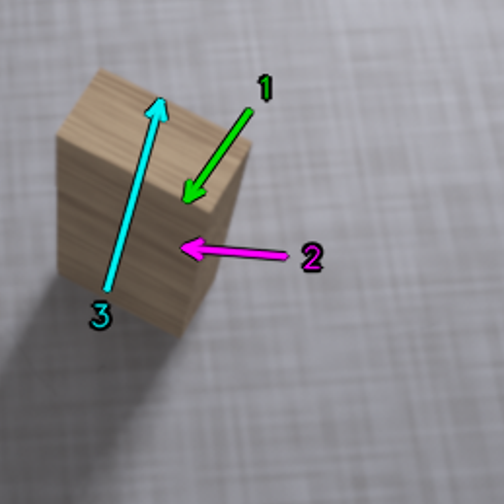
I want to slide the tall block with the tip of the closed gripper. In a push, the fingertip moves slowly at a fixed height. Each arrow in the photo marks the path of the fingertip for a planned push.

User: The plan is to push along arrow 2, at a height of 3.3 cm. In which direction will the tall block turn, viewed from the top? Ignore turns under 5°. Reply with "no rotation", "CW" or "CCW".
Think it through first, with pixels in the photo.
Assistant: The push goes from (284, 256) to (184, 247).
In the photo, it goes mostly left.
The center of mass is at (143, 215). Projected to the push's height, it's at (140, 244).
The push's line passes through the center of mass.
Pushing left, through the center of mass, slides it with almost no turn.
Answer: no rotation
